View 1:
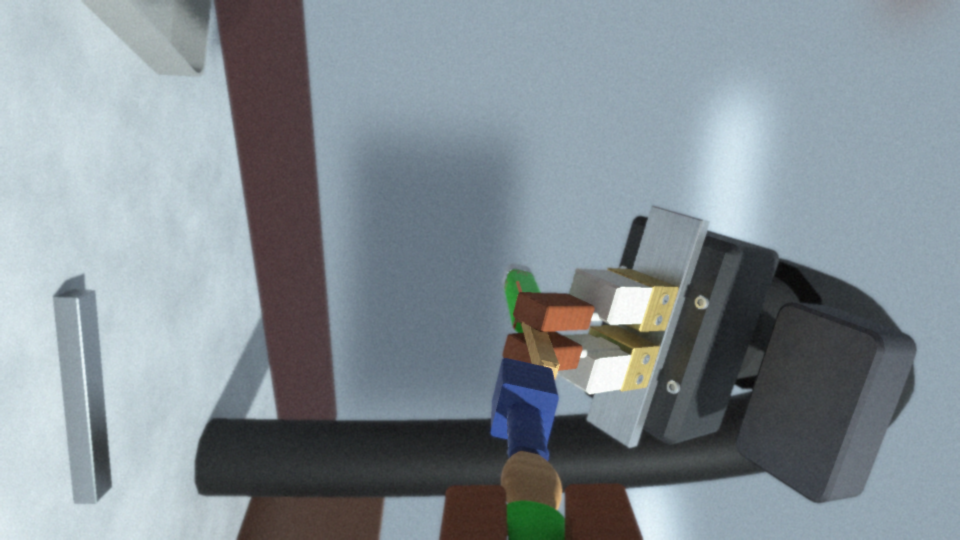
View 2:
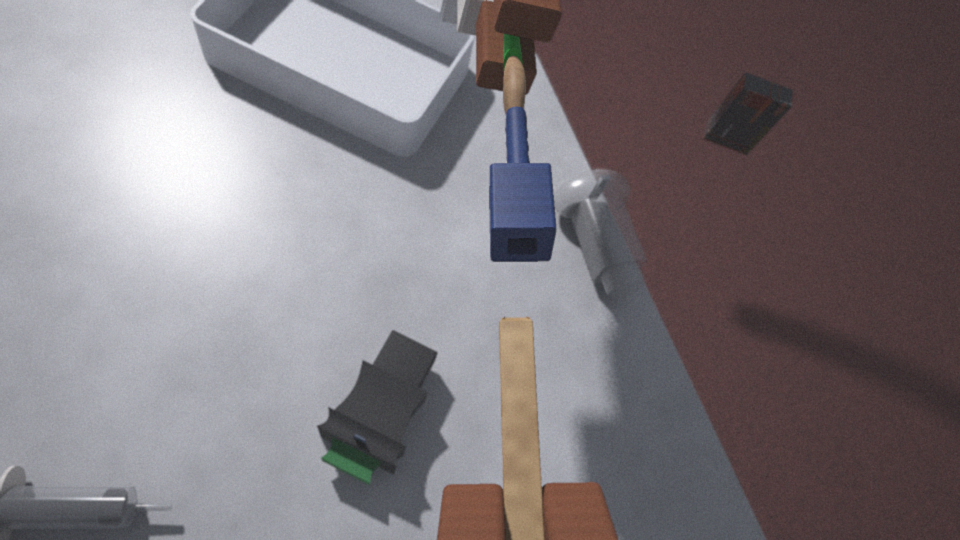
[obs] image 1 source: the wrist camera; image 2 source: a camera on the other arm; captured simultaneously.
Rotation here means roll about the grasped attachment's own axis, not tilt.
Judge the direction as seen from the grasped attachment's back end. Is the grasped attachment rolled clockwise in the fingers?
Yes
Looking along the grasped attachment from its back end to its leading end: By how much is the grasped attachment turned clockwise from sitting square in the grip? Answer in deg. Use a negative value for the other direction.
+14
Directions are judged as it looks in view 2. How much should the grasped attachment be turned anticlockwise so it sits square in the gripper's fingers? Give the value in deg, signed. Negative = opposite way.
-14
